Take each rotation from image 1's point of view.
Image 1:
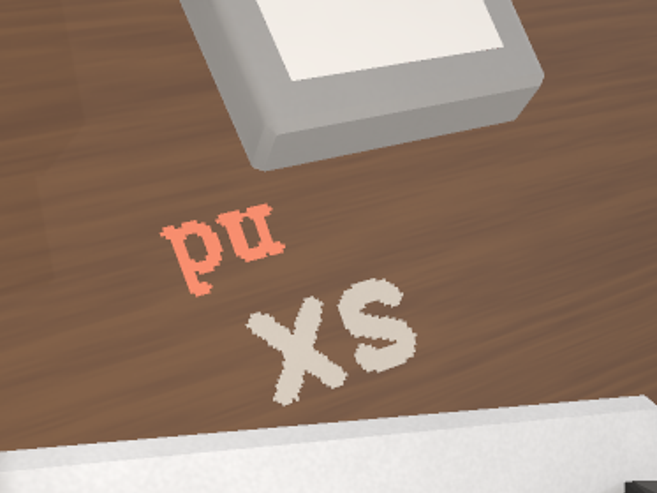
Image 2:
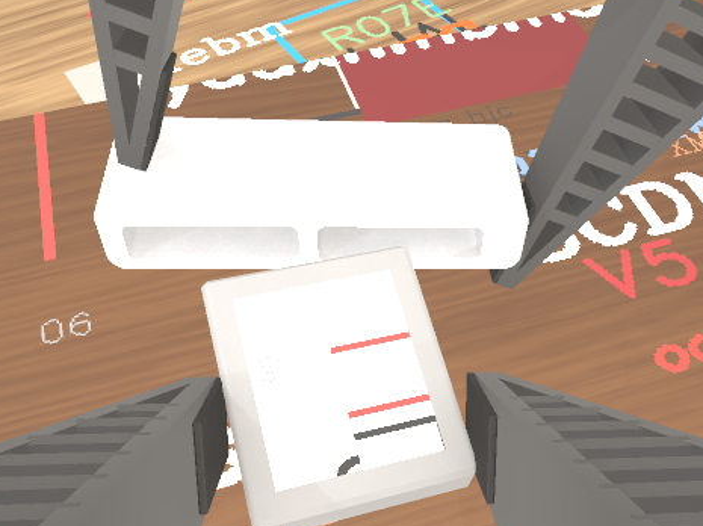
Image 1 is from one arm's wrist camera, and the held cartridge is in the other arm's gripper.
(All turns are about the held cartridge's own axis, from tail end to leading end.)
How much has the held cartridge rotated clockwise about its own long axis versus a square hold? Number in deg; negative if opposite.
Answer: -1.6
